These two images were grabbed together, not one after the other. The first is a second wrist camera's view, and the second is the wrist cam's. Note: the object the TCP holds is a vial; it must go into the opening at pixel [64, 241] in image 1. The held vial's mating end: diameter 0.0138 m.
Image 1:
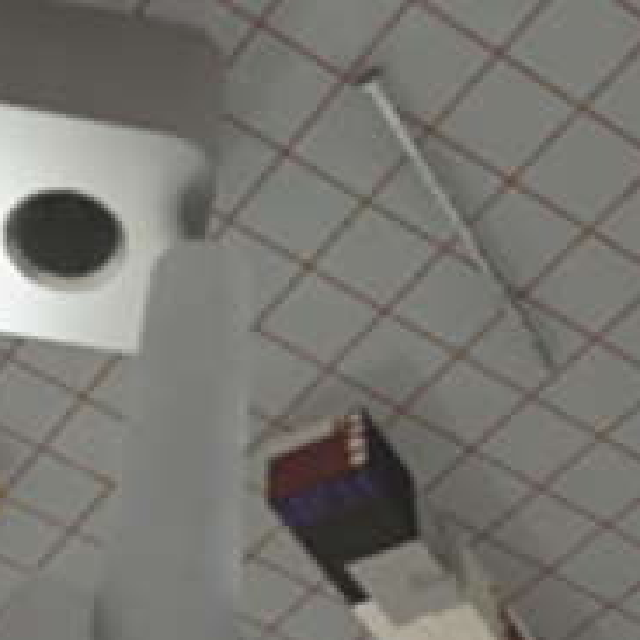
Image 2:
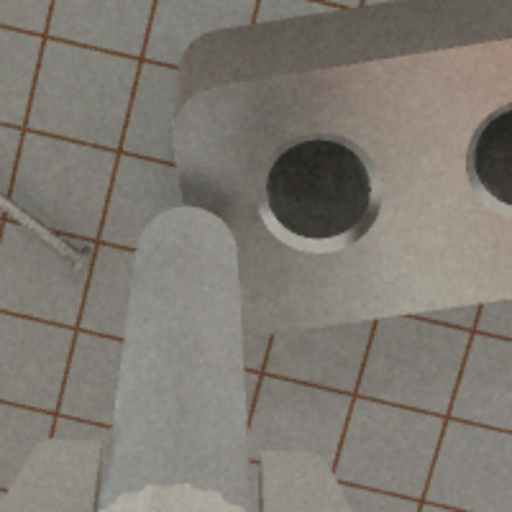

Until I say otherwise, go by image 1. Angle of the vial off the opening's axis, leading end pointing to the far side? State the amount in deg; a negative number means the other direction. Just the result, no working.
0

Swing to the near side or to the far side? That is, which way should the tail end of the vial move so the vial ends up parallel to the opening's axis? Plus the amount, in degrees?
0°

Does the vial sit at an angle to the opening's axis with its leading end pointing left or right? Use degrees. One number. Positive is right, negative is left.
0

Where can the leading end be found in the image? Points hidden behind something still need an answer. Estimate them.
(201, 278)

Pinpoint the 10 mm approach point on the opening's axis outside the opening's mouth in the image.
(52, 284)

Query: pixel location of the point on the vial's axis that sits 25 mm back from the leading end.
(188, 405)

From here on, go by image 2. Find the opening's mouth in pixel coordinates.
(319, 193)

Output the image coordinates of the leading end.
(186, 251)

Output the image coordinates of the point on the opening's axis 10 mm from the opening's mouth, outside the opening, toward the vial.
(325, 219)

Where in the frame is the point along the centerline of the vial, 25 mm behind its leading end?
(183, 332)

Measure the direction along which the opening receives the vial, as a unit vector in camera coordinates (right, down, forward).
[0.04, -0.18, 0.98]

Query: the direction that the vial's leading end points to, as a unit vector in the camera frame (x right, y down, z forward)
[0.04, -0.18, 0.98]

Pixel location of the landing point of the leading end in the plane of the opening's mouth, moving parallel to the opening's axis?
(187, 233)

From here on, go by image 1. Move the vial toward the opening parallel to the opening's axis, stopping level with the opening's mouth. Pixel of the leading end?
(204, 249)
